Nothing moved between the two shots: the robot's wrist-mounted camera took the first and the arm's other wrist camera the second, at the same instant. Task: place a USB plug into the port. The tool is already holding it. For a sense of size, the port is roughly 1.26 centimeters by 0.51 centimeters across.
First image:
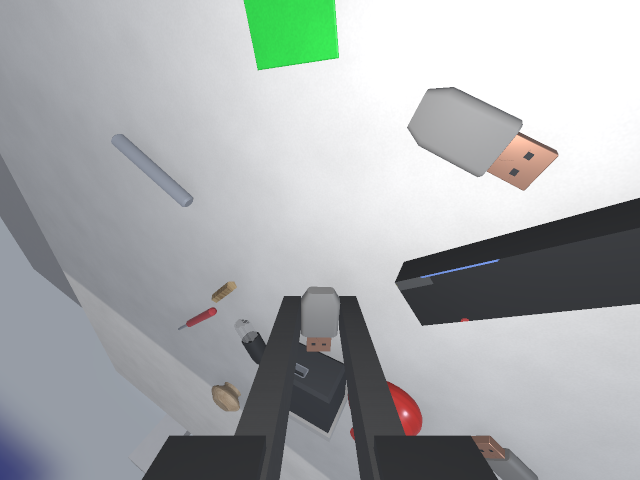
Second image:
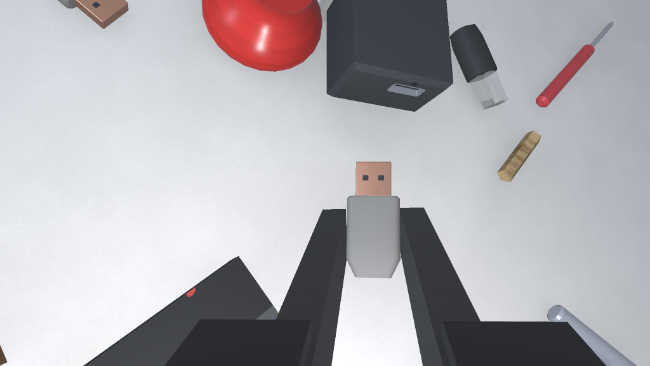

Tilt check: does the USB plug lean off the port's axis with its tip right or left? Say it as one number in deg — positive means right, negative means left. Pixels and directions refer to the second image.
2
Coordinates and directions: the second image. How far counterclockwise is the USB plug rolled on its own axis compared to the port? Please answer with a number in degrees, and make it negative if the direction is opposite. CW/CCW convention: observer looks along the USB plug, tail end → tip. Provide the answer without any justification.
28
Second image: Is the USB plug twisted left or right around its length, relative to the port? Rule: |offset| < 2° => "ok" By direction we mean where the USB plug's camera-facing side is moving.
left
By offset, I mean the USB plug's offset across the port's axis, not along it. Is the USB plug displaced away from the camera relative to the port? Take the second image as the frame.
No
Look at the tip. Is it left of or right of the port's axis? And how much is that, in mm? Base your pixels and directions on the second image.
12.8 mm left
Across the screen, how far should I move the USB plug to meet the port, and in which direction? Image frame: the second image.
12.8 mm to the right
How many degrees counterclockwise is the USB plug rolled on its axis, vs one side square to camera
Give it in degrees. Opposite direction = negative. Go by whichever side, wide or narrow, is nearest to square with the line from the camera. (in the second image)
0
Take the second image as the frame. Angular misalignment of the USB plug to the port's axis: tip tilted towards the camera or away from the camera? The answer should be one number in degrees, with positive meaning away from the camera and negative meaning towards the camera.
-4
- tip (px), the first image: (318,348)
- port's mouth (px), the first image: (296,368)
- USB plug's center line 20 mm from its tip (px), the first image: (319,320)
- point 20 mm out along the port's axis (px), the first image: (294,348)
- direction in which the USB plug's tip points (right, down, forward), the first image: [-0.03, 0.85, 0.52]
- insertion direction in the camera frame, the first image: [0.00, 0.82, 0.58]
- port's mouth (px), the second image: (406,90)
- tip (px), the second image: (373,163)
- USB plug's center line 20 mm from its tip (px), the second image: (373,220)
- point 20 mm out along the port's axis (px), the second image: (408,139)
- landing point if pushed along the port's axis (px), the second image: (371,83)
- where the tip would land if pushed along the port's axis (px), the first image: (318,379)
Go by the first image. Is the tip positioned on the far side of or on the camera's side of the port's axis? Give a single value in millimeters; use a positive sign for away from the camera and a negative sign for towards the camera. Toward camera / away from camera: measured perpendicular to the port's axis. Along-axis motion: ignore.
-7.7
